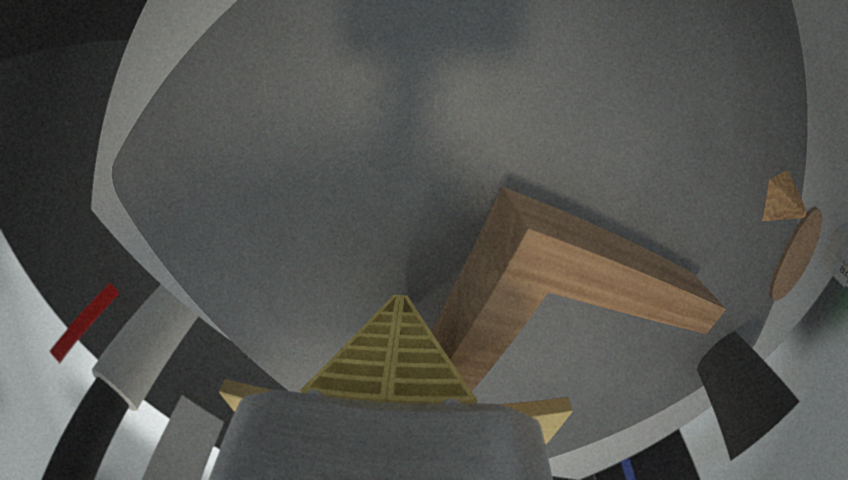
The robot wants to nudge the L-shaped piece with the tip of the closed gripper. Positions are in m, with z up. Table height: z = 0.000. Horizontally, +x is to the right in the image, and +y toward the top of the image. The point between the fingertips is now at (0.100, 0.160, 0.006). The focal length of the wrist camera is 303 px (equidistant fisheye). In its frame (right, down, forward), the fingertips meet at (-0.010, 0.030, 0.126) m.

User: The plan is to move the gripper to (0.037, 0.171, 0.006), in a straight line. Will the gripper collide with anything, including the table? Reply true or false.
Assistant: false

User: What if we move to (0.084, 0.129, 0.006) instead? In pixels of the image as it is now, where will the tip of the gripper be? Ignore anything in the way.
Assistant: (370, 354)
